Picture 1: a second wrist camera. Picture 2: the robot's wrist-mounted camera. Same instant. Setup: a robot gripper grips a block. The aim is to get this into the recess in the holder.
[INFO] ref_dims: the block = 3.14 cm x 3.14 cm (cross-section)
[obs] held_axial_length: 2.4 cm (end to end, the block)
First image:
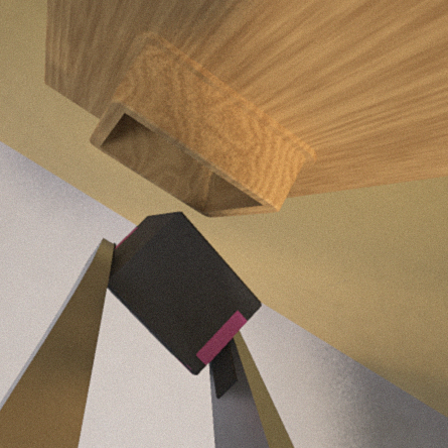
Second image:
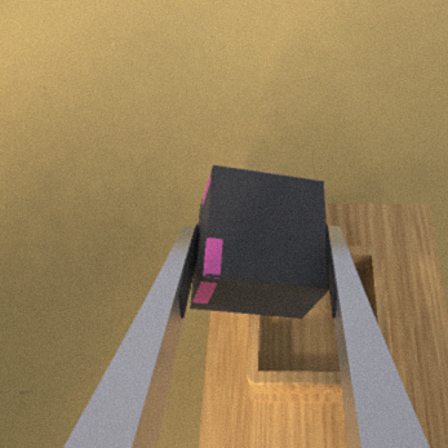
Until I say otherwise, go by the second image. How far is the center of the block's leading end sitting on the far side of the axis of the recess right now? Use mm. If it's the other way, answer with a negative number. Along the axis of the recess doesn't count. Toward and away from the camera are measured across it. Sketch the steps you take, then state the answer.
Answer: The second image: leading end at [248, 260], recess at [318, 309]
The first image: leading end at [200, 254], recess at [171, 172]
Let g be the gap along the axis, d the offset away from the second image's camera, and s the offset to the right in the second image
s ≈ -19.4 mm
In the second image it looks 11.4 mm out along the axis: 0.31 g + 0.93 d + 0.17 s = 11.4
In the first image it looks 15.4 mm out along the axis: 0.96 g + 0.27 d - 0.03 s = 15.4
Solving: g = 12.1 mm, d = 11.8 mm
Answer: +11.8
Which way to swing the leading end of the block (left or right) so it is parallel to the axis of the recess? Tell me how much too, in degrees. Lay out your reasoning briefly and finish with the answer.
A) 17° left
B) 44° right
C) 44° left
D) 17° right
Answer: Leading end at [248, 260]
20 mm back along its center line: [265, 230]
If it were straight, that would be at [242, 230]
The difference has a component of 22.5 px right
At about 3.82 px/mm, that's 22.5 / 3.82 = 5.9 mm
Its back end leans asin(5.9 / 20) = 17° that way, so its leading end points left
Answer: D
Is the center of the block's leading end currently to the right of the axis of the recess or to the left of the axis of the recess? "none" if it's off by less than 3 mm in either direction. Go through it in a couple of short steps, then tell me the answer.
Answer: Leading end at [248, 260], recess at [318, 309]
Gap along the axis ≈ 12.1 mm
Pushed straight in, it lands at [251, 276]
Its miss has a component of 63.8 px left
Scale that way ≈ 3.3 px/mm
Offset = 63.8 / 3.3 = 19.3 mm
Answer: Left
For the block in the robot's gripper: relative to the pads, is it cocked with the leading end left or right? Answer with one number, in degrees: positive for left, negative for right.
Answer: +15
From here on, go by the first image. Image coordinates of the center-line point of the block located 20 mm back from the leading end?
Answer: [148, 306]
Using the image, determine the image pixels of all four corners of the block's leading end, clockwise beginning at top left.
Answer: [151, 215], [182, 211], [260, 301], [214, 286]
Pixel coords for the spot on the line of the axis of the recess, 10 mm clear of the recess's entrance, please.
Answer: [152, 208]
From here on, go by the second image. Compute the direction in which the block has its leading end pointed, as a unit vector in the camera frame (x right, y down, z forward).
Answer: [-0.27, 0.57, 0.78]
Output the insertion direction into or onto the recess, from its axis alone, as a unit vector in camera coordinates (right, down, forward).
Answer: [0.03, 0.58, 0.81]
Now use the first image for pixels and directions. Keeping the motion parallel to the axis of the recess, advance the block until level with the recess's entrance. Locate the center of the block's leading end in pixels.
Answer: [220, 216]
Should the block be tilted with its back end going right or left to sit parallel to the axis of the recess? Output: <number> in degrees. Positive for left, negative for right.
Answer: -17
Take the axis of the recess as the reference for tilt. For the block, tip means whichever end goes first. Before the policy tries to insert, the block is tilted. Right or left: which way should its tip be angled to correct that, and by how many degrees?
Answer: Left, 17 degrees
